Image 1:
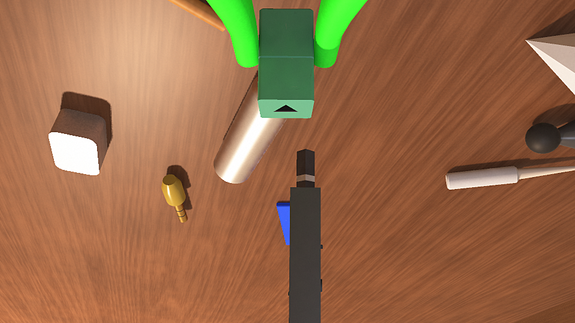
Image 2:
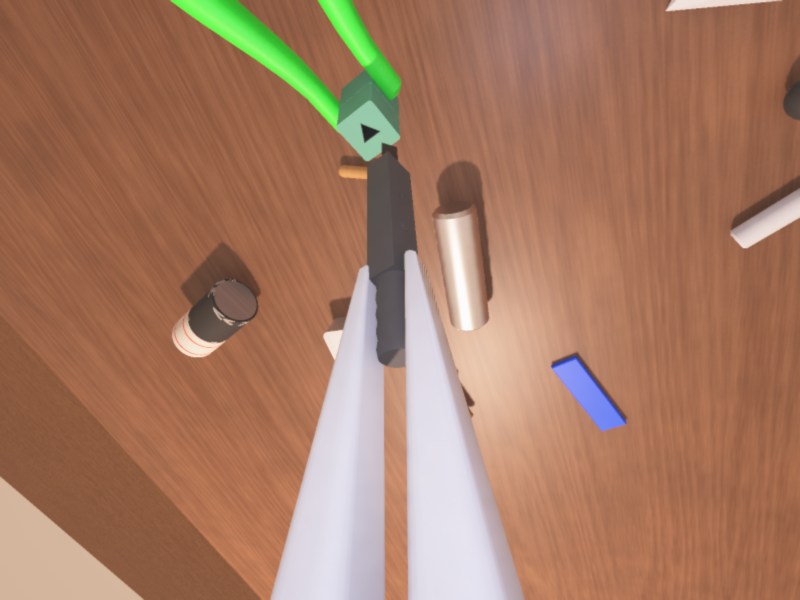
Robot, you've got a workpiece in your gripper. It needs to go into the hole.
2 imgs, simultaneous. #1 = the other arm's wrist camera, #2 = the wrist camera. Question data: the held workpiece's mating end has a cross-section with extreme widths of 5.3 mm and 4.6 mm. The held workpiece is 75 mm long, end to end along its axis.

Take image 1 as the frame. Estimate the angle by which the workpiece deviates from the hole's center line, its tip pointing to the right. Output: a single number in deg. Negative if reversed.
0
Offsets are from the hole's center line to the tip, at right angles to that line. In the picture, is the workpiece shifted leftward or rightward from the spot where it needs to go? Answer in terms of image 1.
It's shifted rightward.
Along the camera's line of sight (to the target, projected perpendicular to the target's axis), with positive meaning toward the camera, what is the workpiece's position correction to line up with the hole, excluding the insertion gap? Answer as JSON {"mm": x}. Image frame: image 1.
{"mm": 3}
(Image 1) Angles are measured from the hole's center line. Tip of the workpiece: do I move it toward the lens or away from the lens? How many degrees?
Away from the lens, 3°
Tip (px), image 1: x=305, y=150
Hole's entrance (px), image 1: x=285, y=109
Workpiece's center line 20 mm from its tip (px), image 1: x=305, y=219
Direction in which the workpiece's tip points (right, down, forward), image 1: [0.01, -0.99, 0.15]
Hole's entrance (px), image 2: x=368, y=132
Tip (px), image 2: x=387, y=148
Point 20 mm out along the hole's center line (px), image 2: x=366, y=167
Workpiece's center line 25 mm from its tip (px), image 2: x=390, y=200
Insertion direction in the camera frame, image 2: [-0.02, -0.78, 0.62]
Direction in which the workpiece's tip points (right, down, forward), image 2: [-0.05, -0.81, 0.58]
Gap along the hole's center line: 11 mm
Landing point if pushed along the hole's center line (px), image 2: x=387, y=129
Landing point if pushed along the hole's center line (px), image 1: x=305, y=112
